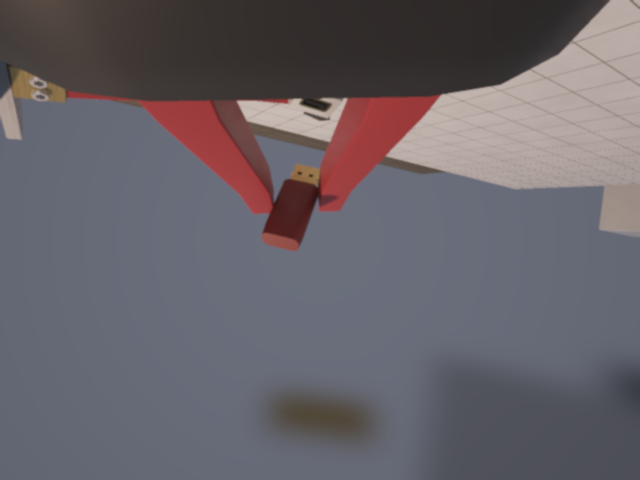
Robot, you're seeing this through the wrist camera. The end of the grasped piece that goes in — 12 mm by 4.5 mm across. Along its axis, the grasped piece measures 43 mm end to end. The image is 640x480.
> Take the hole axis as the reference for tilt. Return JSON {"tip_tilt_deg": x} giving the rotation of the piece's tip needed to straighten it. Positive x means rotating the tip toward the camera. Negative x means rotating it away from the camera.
{"tip_tilt_deg": 18}

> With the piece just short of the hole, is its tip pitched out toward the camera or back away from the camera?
Back away from the camera

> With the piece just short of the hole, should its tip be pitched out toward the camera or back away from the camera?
Out toward the camera

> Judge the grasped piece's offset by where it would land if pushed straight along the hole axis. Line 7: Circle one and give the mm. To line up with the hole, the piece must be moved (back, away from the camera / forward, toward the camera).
Forward, toward the camera, 9 mm

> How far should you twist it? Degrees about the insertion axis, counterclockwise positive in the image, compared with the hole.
-28

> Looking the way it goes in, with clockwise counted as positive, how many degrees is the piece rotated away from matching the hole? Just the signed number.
-28

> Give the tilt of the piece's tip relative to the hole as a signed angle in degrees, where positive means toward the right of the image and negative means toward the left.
+18°

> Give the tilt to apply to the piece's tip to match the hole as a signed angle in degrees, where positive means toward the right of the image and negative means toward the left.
-18°

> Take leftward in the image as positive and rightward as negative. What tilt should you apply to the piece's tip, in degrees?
18°

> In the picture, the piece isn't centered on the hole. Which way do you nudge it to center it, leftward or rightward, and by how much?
Rightward, 5 mm
